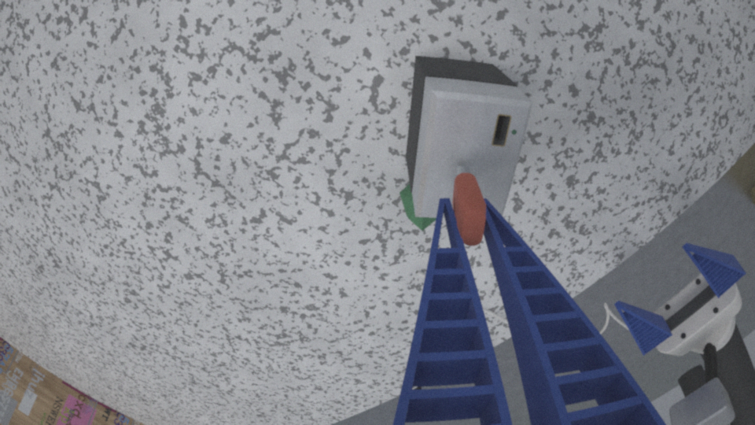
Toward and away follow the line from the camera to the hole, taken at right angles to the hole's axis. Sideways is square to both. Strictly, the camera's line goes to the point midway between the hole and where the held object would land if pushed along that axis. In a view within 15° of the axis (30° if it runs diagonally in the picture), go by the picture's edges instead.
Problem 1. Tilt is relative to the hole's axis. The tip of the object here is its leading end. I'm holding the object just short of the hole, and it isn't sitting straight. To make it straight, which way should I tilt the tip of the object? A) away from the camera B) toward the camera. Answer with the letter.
B

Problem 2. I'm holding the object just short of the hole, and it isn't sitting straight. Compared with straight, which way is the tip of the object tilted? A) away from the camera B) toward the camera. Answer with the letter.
A

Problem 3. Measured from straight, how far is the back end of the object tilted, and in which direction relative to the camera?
15°, toward the camera

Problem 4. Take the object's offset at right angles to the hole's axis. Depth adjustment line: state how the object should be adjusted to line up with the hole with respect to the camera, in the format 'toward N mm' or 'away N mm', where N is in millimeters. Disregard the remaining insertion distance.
toward 9.2 mm

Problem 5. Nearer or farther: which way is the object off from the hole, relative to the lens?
Farther

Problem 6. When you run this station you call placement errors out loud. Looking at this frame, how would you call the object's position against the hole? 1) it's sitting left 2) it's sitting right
1

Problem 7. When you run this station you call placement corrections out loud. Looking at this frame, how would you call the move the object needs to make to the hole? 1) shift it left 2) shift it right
2

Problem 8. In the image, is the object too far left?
Yes
